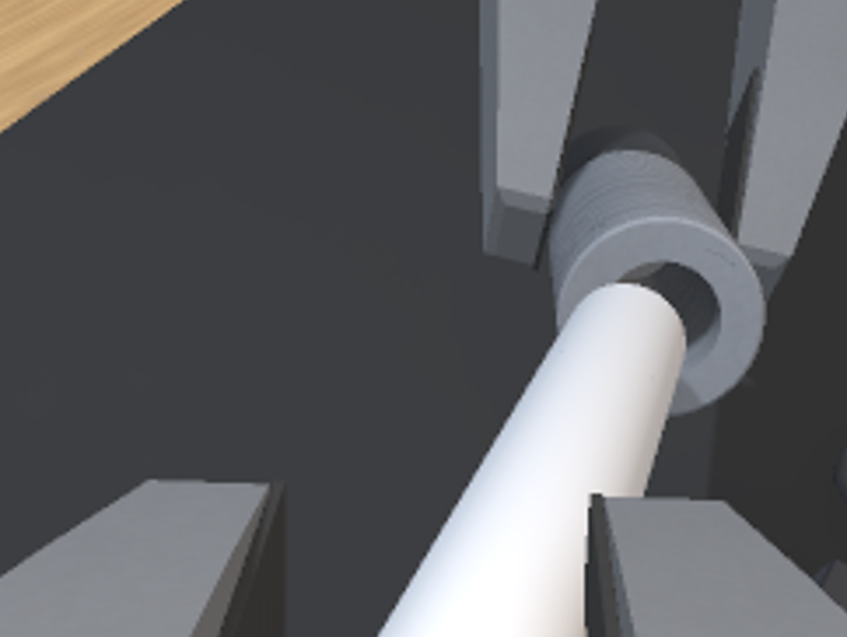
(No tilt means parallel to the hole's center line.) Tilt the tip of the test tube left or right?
Left

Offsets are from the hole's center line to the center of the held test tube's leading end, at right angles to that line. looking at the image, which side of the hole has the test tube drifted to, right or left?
left
